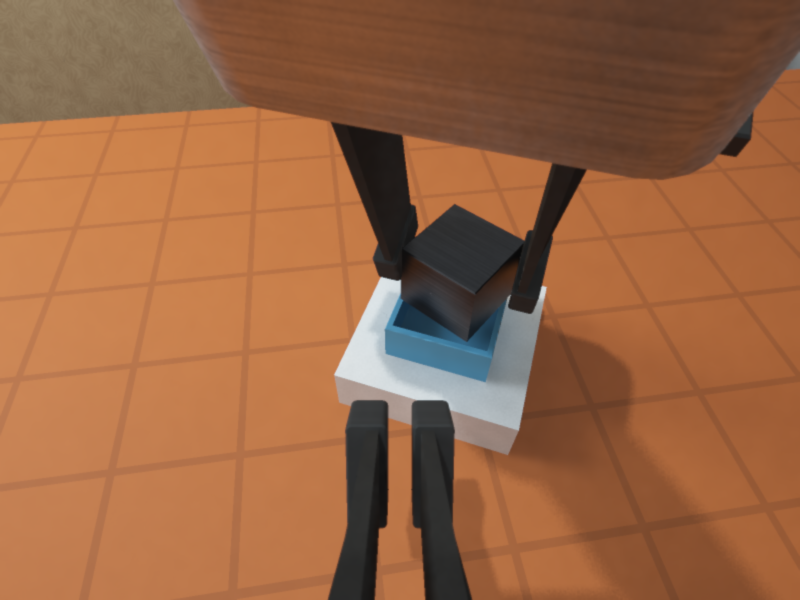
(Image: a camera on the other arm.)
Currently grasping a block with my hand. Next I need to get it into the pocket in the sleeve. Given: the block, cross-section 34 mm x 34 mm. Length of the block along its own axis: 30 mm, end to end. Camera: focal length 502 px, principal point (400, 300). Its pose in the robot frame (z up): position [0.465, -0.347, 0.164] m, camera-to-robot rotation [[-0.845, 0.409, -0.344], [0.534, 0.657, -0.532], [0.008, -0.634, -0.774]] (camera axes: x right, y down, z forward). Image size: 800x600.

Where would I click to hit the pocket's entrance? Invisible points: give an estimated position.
(451, 301)
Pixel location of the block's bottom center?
(457, 295)
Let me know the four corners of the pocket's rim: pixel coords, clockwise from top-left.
(420, 259), (506, 280), (487, 351), (392, 325)
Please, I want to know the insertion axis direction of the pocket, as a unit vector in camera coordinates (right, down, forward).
[-0.01, 0.63, 0.77]
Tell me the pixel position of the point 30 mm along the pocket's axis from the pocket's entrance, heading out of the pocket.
(458, 252)
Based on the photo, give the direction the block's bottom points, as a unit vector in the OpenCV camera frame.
[0.00, 0.62, 0.78]
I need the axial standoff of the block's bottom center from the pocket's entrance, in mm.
4.2 mm
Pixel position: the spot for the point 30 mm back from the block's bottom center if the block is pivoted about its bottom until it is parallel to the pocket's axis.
(465, 244)
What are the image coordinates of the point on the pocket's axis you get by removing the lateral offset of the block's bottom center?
(452, 295)
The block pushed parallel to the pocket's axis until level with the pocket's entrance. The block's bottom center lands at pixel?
(456, 301)
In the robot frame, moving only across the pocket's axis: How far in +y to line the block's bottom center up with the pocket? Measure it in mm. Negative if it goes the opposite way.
-1.1
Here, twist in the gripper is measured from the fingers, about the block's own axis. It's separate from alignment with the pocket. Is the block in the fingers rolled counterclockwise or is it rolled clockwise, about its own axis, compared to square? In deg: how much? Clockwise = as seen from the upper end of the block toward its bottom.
clockwise, 22°
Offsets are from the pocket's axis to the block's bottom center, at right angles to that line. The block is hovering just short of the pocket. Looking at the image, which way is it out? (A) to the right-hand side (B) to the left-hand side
A
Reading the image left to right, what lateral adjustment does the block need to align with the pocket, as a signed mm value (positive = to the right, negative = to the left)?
-2.1 mm
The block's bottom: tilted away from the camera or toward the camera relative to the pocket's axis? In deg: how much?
away, 1°
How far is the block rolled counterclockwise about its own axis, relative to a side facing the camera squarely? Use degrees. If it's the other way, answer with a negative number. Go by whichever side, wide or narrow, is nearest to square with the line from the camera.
-30
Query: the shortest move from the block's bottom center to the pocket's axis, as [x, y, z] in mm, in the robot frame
[1.8, -1.1, 0.0]
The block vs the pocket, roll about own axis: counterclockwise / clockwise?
clockwise
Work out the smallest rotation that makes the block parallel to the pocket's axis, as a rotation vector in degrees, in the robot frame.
[0, -1, 0]
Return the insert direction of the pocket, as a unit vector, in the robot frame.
[0.00, 0.00, -1.00]
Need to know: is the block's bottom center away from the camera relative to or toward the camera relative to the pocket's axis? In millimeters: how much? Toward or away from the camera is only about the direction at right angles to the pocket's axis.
away, 0.4 mm
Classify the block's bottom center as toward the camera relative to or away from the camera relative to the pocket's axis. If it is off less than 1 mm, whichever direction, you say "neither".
neither
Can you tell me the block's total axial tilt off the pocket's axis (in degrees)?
1°
